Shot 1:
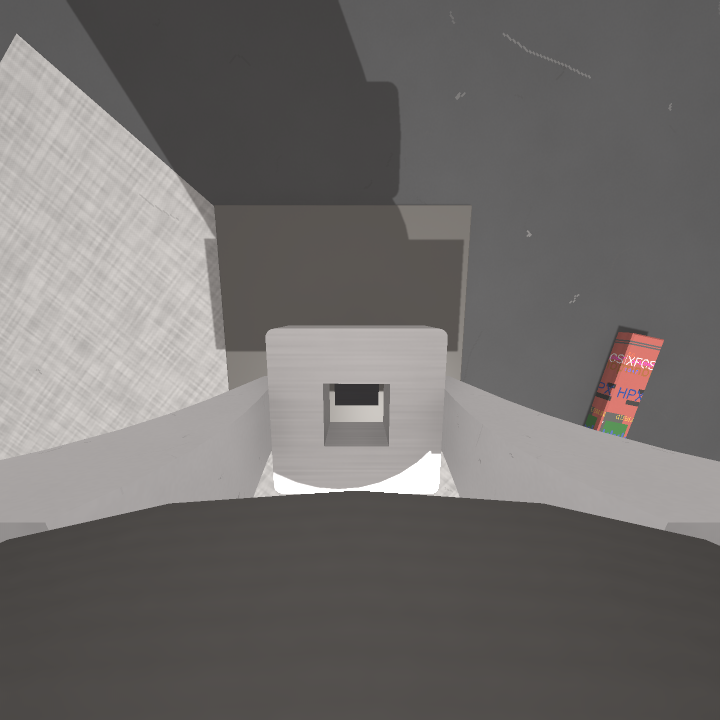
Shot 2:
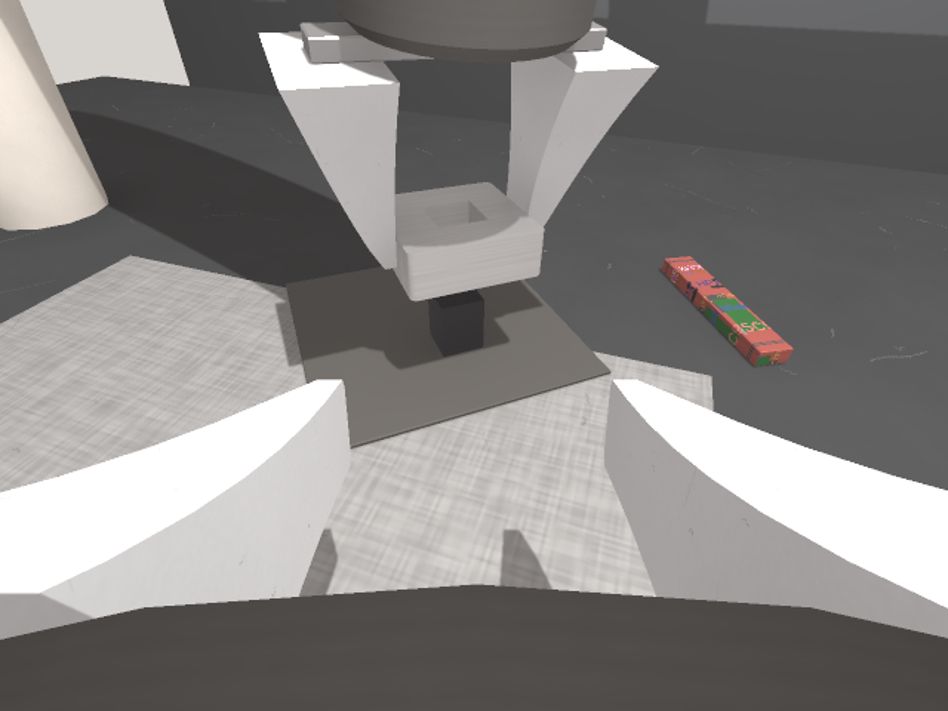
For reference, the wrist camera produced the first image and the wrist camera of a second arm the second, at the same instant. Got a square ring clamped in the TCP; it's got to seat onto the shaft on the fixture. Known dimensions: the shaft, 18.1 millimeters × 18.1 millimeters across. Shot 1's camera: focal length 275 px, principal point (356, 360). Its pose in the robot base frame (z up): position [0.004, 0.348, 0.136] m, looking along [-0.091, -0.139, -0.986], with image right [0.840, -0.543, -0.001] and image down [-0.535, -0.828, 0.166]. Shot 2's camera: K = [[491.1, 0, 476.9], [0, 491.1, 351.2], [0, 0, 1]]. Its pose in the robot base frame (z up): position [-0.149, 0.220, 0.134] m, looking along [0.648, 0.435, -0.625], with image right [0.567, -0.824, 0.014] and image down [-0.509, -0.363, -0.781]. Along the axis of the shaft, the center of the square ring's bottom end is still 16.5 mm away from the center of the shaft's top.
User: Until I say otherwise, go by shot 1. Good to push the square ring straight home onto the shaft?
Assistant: Yes. It's lined up and straight, so slide it straight on.
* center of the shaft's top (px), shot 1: (356, 384)
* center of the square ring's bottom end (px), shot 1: (356, 396)
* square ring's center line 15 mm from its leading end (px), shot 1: (356, 412)
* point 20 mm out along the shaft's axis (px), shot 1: (356, 399)
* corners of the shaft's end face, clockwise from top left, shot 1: (334, 362), (379, 362), (378, 405), (334, 405)
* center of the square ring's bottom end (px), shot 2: (454, 257)
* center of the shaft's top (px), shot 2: (455, 293)
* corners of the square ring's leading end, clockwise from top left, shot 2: (376, 240), (487, 221), (541, 275), (411, 302)
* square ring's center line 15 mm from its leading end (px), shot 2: (454, 220)
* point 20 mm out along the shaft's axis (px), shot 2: (454, 248)
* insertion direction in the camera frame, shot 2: [-0.01, 0.78, 0.62]
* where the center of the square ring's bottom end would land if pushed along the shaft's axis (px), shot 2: (455, 293)
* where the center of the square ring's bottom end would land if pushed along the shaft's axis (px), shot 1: (356, 384)
